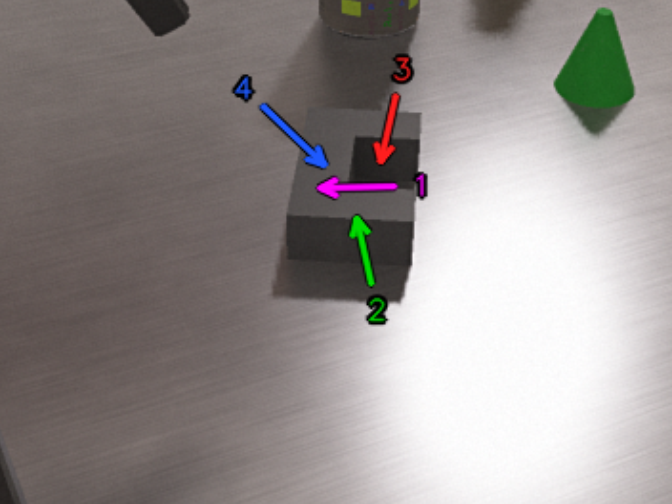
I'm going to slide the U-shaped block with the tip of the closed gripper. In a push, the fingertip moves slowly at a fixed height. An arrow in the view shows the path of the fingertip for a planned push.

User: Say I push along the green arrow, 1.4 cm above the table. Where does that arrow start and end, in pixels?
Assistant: From [371, 283] to [356, 218]

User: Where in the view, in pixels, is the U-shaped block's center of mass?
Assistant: [348, 182]

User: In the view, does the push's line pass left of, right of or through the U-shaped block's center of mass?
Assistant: Through it

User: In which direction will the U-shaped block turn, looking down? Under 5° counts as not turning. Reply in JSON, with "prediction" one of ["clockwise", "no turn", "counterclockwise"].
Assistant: {"prediction": "no turn"}
